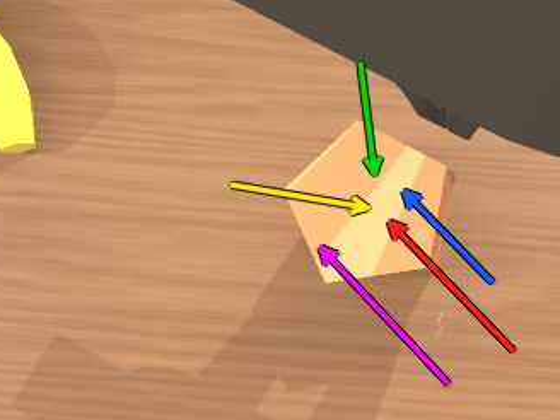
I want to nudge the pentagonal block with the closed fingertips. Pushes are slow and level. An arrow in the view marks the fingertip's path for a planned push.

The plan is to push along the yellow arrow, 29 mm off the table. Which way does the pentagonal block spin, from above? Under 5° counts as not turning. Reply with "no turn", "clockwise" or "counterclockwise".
no turn
